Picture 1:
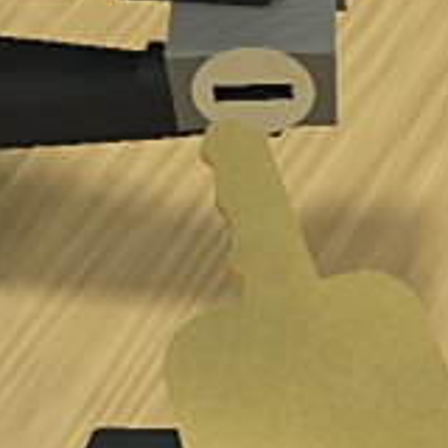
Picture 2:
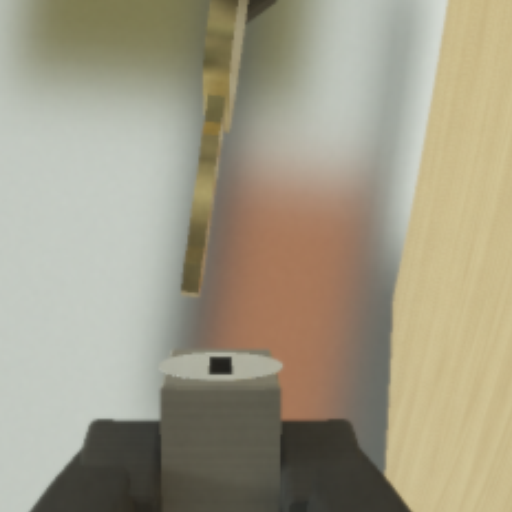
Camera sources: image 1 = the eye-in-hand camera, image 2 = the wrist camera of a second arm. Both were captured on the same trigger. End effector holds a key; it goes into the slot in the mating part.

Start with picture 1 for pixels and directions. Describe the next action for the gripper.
Tilt the key's tail end 19 deg left and 5 deg closer to the camera, pivoting on its tip. Move the key 3.6 mm right and 3.1 mm farther from the camera. Then guide it straight in.
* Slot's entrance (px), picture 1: (253, 92)
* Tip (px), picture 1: (219, 127)
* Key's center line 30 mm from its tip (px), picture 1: (297, 355)
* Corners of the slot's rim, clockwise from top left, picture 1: (212, 85), (292, 83), (293, 99), (214, 101)
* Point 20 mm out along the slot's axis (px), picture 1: (246, 219)
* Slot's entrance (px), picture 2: (220, 365)
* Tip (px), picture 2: (190, 294)
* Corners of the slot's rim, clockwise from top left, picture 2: (209, 357), (231, 357), (232, 374), (208, 374)
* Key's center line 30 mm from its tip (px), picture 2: (223, 57)
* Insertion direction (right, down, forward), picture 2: [0.00, 0.99, 0.11]
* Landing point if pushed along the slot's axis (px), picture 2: (190, 371)
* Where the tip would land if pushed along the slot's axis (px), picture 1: (224, 72)
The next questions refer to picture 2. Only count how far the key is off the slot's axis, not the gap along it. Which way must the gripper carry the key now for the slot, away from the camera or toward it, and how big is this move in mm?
Away from the camera, 3.1 mm.
